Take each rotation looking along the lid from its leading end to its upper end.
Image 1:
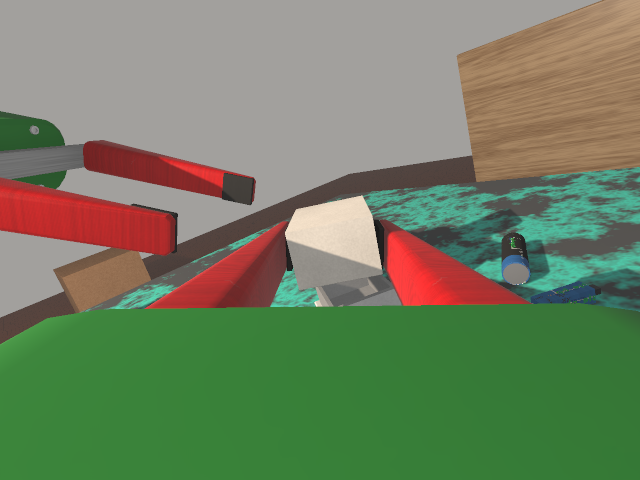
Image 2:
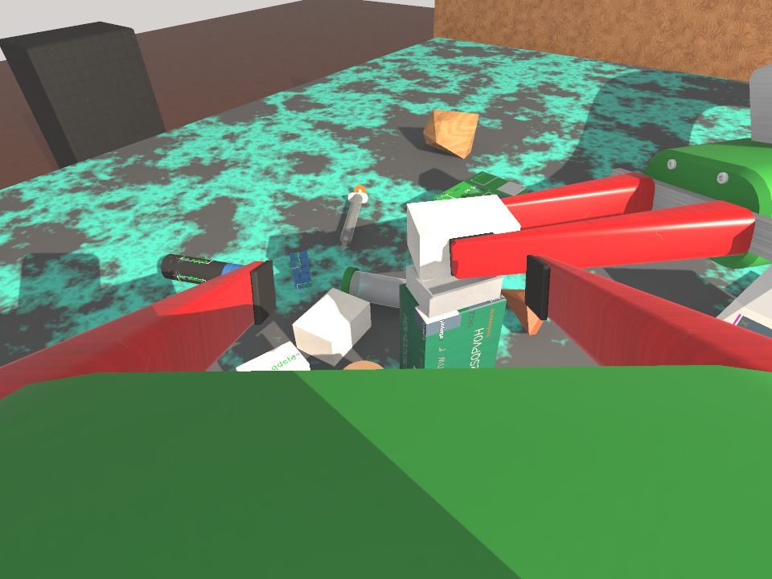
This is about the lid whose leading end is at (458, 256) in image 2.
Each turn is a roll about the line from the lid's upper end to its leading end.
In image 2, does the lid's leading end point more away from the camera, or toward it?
away
